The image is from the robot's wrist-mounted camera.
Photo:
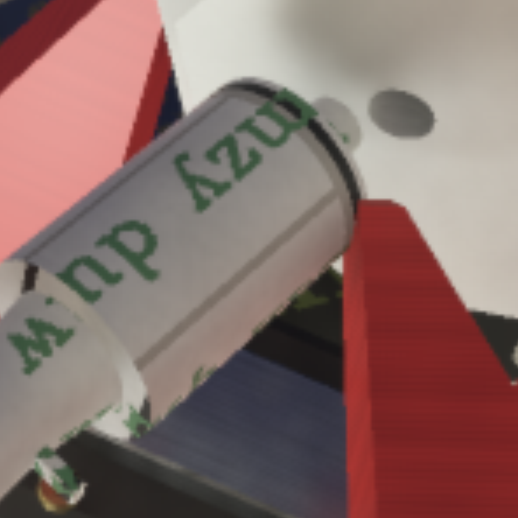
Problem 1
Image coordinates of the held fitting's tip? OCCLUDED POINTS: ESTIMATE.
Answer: x=336, y=123

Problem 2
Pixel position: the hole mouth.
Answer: x=400, y=114

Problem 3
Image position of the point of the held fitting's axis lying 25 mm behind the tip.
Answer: x=61, y=358

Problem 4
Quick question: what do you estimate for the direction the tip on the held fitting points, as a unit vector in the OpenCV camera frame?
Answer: [0.69, -0.59, 0.42]

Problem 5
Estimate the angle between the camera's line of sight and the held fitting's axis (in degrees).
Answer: 54°

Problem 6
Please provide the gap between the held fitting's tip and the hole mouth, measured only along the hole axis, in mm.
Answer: 2.6 mm

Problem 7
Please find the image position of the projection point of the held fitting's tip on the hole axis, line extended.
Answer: x=389, y=144

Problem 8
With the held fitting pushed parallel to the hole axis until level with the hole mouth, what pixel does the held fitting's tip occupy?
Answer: x=349, y=94

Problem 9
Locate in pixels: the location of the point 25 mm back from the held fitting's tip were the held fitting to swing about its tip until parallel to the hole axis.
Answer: x=199, y=444

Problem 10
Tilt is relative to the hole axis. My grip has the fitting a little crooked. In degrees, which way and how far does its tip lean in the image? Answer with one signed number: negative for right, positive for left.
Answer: -22°

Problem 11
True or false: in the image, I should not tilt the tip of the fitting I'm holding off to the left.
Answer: False
